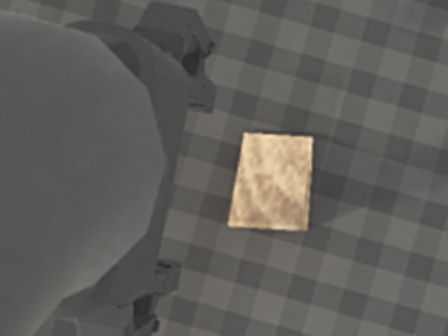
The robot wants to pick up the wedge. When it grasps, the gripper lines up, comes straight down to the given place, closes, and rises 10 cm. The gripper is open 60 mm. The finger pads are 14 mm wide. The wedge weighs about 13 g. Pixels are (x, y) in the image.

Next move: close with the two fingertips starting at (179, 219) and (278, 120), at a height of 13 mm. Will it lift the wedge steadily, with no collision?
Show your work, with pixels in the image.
Way in: clear.
The fingers overlap it by 6 mm from their tips.
They meet a corner or a slope.
That's too steep for friction to hold.
Answer: No
